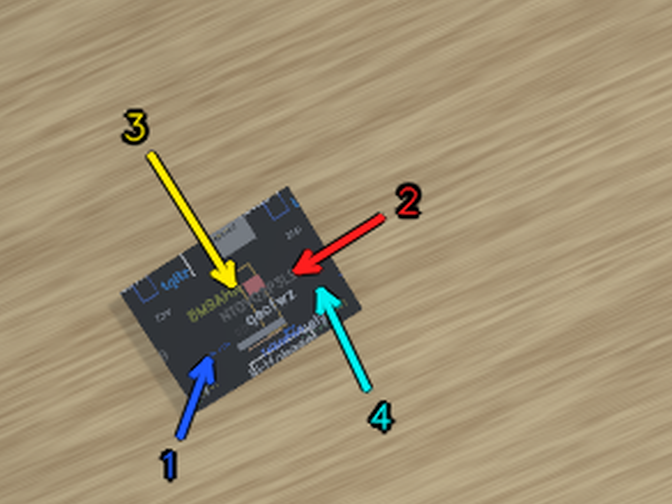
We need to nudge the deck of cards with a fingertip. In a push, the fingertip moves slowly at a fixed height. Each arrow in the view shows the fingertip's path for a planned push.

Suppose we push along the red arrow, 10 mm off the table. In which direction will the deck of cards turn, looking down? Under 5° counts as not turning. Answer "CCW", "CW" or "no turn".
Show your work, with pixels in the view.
The push goes from (380, 218) to (297, 270).
In the view, it goes mostly left.
The center of mass is at (244, 302).
The push's line passes through the center of mass.
Pushing left, through the center of mass, slides it with almost no turn.
Answer: no turn
